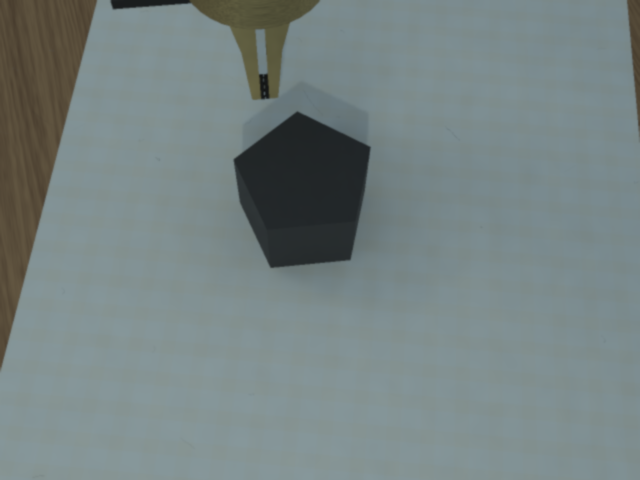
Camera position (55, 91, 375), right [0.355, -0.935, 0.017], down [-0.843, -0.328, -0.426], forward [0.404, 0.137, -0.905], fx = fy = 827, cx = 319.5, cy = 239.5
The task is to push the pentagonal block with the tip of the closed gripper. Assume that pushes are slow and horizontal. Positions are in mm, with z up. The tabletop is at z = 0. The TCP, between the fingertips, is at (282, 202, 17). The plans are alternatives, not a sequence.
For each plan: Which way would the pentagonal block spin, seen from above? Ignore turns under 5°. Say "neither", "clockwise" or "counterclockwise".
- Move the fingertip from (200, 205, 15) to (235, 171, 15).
clockwise
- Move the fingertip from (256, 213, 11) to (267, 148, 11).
clockwise
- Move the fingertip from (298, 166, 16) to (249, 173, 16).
counterclockwise
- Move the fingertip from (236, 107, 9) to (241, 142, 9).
counterclockwise
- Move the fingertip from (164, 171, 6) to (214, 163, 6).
neither
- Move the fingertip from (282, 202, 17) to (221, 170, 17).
counterclockwise
